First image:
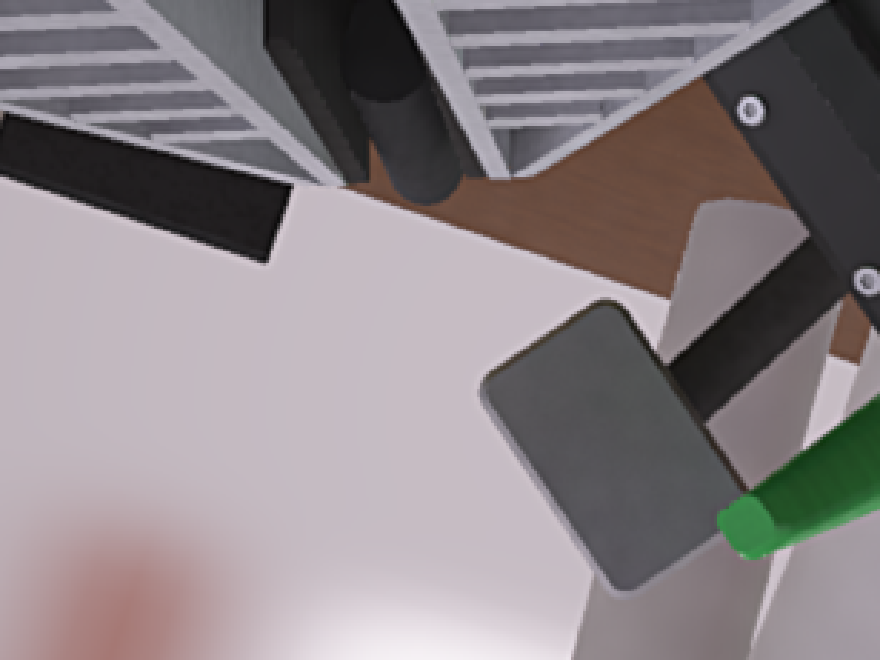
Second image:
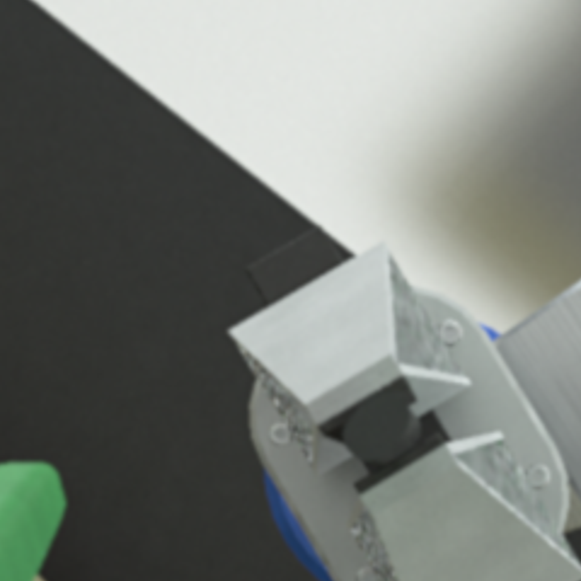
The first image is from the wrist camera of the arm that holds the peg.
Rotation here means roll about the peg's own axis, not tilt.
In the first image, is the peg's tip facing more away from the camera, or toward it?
away

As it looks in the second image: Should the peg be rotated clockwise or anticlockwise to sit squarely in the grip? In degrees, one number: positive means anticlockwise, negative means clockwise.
-19

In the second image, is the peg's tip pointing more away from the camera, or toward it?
toward

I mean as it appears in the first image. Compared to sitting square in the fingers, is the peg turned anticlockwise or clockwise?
clockwise

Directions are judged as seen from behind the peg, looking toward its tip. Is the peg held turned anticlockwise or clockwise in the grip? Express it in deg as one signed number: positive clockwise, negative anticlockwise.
19

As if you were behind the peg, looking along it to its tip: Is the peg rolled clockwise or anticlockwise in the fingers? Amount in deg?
19 deg clockwise
